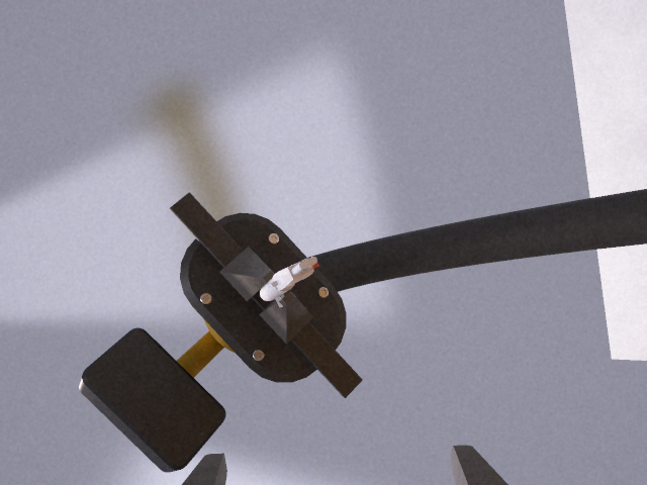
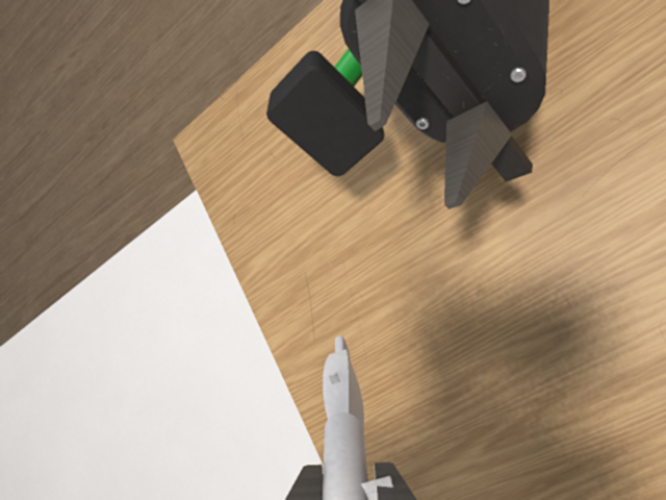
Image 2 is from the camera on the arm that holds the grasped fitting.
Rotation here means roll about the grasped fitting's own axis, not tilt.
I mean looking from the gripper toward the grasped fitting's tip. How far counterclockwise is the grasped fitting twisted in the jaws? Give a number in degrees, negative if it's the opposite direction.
17
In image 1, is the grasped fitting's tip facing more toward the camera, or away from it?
toward
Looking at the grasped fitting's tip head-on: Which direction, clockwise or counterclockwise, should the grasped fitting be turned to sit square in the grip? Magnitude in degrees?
counterclockwise, 17°
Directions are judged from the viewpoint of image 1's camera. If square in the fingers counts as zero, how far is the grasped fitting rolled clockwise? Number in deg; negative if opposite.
17
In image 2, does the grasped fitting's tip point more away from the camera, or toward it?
away
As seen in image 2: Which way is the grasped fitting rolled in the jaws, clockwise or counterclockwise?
counterclockwise
